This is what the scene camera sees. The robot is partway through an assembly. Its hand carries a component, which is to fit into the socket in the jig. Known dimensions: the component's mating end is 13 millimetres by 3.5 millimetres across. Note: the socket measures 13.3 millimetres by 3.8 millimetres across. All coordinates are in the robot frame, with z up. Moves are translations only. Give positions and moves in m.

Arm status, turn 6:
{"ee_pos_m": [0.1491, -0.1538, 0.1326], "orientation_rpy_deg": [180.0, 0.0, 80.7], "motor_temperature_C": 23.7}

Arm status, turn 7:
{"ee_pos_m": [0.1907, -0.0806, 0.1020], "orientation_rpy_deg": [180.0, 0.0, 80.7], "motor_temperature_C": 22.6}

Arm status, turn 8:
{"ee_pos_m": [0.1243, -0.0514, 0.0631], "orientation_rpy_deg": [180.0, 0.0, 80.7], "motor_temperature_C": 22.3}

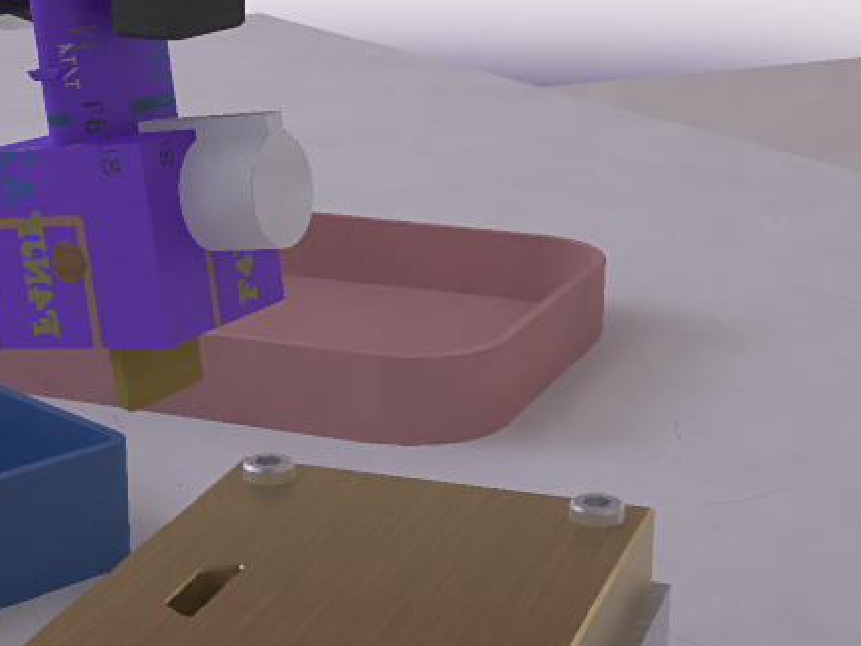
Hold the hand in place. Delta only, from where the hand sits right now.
[0.0000, 0.0000, 0.0000]
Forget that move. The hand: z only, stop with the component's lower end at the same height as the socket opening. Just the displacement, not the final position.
[0.0000, 0.0000, -0.0200]
